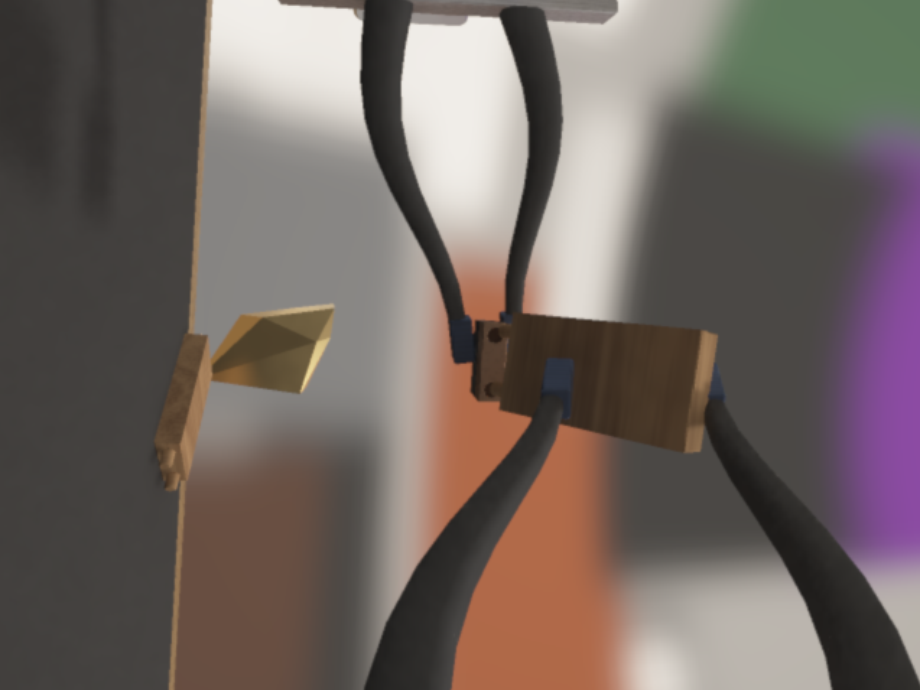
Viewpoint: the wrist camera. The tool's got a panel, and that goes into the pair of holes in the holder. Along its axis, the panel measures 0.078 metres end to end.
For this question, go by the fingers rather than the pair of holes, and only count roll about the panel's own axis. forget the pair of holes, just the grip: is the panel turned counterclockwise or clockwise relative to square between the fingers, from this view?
clockwise

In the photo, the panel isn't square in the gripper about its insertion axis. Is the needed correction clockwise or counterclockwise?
Counterclockwise

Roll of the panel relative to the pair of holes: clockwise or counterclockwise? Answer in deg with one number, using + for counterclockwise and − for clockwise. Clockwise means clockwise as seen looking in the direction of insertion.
-6

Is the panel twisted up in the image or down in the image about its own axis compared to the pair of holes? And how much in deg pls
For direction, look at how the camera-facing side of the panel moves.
up, 6°

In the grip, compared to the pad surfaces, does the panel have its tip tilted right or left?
left

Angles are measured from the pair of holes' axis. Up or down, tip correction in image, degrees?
Down 3°

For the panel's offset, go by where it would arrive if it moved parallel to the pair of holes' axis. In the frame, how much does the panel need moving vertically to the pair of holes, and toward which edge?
2.7 mm, toward the bottom edge

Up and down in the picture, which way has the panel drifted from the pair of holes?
Up

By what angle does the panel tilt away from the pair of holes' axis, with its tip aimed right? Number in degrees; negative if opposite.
-34

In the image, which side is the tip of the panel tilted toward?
Left

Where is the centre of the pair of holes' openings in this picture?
(493, 362)

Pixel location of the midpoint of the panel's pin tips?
(498, 359)

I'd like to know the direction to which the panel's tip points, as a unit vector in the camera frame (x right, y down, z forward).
[-0.81, -0.12, 0.57]

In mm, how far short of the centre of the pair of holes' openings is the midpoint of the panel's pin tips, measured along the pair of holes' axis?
Can't tell exactly from nearly end-on: roughly 0 to 22 mm. A look from the side would help.

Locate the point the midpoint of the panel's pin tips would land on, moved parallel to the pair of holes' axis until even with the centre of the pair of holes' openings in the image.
(492, 355)

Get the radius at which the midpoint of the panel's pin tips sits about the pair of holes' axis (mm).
2.7 mm
